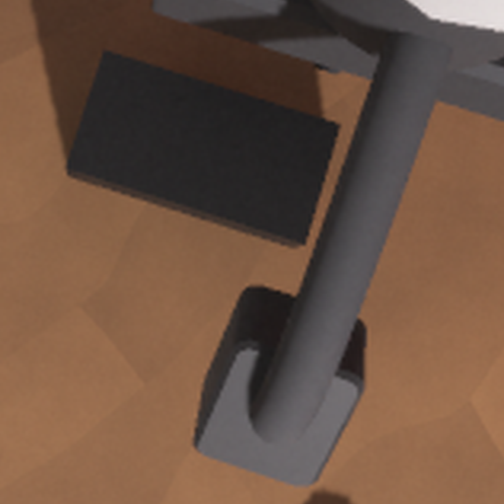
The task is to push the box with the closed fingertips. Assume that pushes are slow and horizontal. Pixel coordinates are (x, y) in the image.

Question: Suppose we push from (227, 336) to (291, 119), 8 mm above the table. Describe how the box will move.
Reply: It slides, and turns counterclockwise by about 50° (seen from above).

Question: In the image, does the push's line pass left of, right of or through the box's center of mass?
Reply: Right of it

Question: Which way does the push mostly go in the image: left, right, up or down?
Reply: up
